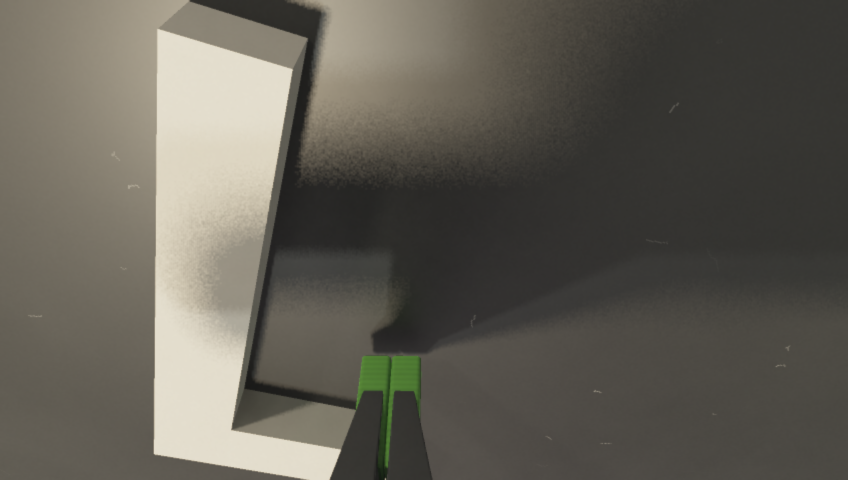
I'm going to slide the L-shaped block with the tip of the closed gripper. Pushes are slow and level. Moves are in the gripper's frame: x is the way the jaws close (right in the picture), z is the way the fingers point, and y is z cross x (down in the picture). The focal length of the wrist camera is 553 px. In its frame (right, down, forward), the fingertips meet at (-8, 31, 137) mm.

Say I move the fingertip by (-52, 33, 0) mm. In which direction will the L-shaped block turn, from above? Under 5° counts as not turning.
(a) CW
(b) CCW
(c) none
a
